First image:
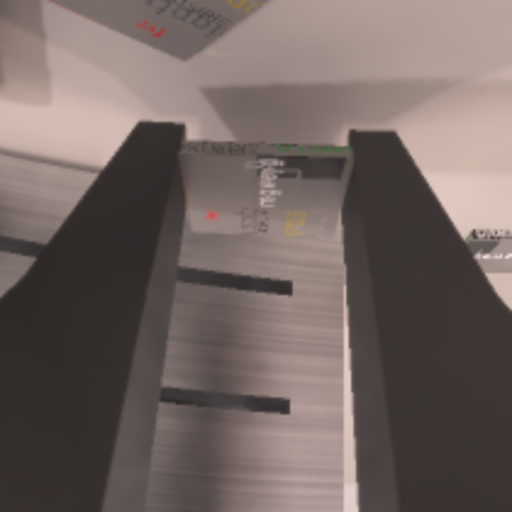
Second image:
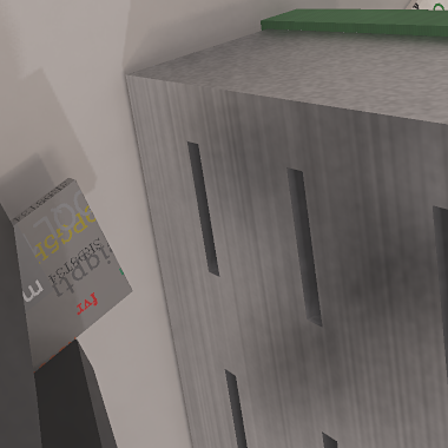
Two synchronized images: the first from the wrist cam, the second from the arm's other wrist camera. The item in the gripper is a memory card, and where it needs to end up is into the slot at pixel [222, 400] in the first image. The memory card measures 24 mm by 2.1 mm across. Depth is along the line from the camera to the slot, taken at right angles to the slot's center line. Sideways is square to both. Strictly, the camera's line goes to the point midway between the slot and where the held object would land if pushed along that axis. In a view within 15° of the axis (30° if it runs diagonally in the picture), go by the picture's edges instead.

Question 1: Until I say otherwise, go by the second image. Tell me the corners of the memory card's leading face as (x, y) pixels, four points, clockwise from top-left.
(69, 176), (75, 179), (133, 290), (126, 286)
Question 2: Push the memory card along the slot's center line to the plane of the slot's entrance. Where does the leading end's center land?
(189, 199)
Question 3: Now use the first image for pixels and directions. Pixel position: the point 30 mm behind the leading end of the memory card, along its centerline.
(266, 155)
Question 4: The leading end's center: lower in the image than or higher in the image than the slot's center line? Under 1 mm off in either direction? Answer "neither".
higher
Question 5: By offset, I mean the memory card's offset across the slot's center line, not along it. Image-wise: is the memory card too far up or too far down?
Too far up
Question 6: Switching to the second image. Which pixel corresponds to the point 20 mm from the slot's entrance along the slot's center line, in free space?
(196, 299)
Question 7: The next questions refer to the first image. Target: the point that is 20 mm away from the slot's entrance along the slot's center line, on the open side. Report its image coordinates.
(253, 381)
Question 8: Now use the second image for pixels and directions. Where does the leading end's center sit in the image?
(102, 235)
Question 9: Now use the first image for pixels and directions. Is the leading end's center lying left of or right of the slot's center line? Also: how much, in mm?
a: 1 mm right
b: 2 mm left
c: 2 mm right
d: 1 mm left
c
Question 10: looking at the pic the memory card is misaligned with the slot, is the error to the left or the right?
to the right
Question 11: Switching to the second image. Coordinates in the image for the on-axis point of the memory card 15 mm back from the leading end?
(33, 288)
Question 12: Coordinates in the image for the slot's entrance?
(304, 248)
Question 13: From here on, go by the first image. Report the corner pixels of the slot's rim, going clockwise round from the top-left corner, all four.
(153, 384), (289, 398), (289, 414), (151, 401)
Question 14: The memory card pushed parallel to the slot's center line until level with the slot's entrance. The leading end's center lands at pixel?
(234, 262)
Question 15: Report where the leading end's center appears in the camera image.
(263, 230)
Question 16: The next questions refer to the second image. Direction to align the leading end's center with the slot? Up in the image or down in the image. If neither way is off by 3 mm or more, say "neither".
down
